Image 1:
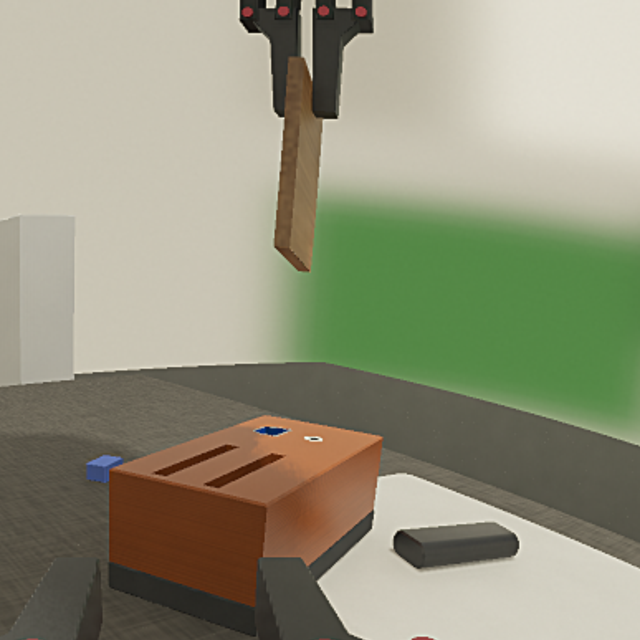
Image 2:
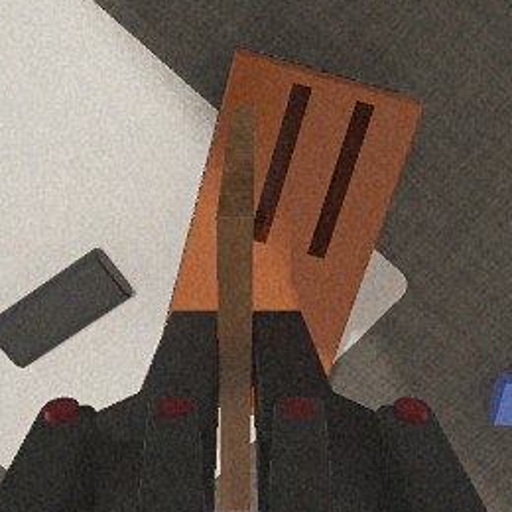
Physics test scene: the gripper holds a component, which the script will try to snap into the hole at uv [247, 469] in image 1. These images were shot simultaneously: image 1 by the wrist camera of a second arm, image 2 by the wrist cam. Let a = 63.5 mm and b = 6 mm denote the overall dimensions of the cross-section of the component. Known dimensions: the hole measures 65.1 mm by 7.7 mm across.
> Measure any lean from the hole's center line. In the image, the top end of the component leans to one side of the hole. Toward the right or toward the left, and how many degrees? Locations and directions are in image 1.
Toward the right, 2°
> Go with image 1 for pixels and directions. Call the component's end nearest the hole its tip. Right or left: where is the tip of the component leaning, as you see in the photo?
left
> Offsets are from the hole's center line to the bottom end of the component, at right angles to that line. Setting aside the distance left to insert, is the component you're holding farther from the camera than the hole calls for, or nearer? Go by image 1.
Nearer
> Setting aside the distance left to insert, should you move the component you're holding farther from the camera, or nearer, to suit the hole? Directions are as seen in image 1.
Farther
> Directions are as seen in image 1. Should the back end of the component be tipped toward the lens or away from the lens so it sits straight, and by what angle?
Toward the lens, 6°
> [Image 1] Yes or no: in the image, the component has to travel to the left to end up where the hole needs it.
Yes
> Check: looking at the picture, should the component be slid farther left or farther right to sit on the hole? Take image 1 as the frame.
Farther left
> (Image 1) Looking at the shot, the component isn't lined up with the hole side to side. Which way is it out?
Right
